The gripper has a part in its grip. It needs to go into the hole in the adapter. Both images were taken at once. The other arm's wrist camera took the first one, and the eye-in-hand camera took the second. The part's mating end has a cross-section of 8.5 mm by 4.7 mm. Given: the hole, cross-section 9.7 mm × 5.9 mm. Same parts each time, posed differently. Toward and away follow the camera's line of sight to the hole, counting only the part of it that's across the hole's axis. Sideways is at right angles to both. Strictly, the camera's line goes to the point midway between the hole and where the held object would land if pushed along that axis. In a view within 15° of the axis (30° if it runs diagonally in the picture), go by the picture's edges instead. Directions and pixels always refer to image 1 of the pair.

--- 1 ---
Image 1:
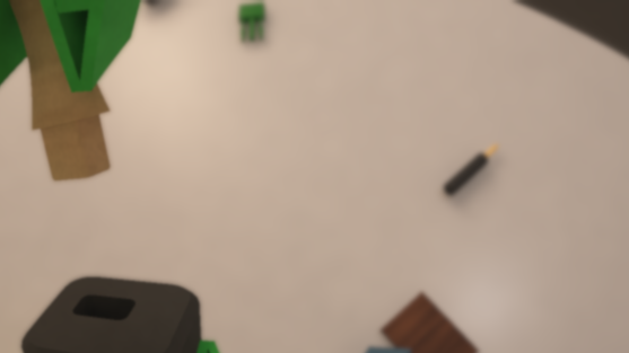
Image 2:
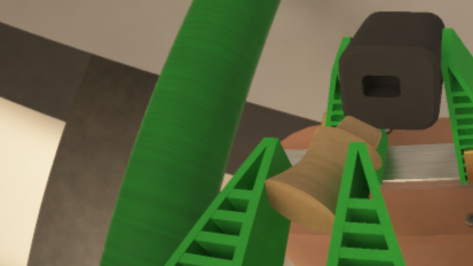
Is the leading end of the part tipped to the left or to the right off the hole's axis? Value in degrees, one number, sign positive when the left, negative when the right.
-7
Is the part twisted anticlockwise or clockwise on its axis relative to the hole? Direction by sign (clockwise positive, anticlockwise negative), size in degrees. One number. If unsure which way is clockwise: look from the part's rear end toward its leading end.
20
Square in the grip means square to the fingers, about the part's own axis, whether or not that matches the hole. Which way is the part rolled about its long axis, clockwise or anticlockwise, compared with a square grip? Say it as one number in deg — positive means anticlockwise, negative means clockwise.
-20
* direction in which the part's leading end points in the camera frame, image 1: [0.13, 0.89, 0.44]

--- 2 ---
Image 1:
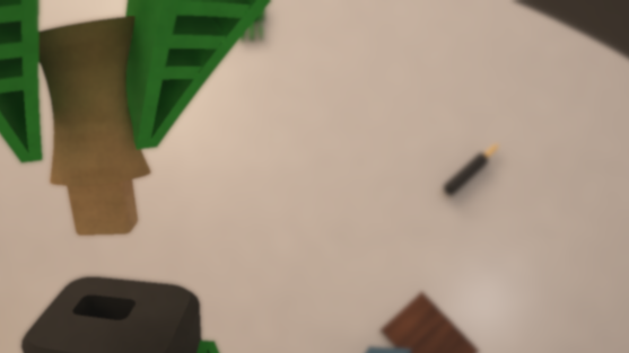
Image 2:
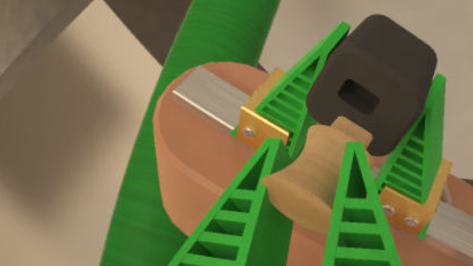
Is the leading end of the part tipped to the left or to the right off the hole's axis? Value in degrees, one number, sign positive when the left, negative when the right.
-3
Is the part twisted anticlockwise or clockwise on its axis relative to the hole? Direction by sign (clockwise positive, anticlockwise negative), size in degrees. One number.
-4
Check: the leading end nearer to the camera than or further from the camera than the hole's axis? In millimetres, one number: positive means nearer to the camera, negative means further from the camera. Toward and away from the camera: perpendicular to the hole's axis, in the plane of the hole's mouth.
2
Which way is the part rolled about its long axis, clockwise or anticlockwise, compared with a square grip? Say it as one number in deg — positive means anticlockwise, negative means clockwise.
-31
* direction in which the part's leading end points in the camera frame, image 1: [0.03, 0.86, 0.50]

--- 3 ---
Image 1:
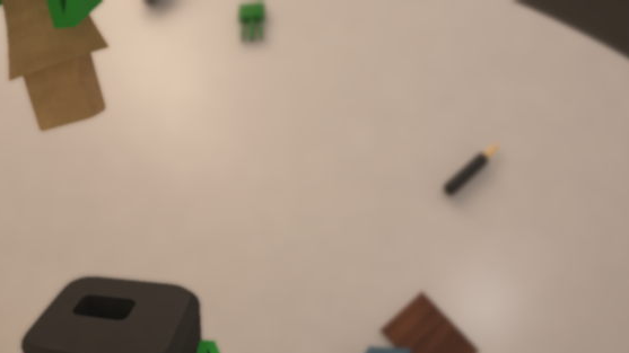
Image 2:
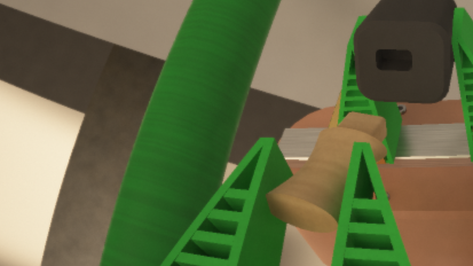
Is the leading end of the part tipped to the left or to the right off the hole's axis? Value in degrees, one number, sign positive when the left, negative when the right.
-12
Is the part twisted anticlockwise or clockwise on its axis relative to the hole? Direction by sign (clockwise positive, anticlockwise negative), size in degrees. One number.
0
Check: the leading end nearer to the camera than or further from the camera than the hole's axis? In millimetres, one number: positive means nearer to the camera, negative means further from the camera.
2
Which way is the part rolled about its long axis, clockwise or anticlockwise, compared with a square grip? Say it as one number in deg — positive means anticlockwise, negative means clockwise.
1
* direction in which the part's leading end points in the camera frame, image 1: [0.17, 0.82, 0.55]

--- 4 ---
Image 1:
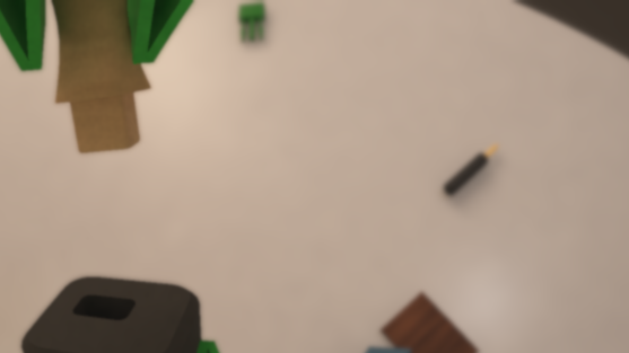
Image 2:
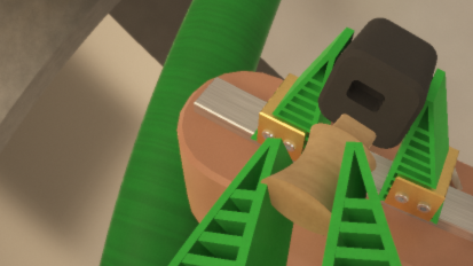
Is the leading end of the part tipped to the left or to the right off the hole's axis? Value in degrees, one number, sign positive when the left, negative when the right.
-5
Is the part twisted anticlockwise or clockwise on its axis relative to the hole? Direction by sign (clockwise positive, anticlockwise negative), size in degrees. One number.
1
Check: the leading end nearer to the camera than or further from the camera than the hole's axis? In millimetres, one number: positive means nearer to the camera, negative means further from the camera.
-4
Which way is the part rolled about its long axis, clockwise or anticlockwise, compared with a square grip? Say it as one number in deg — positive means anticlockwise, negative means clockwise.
-31
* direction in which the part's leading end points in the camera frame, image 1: [0.06, 0.85, 0.52]
